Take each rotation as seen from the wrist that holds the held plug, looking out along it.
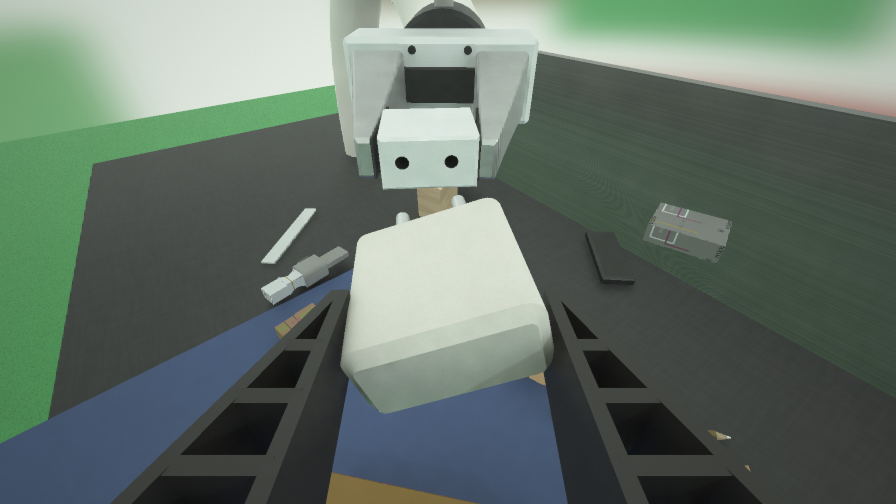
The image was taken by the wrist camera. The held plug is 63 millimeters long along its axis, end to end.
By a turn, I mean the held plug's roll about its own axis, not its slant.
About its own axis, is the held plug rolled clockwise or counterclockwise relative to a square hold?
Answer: counterclockwise
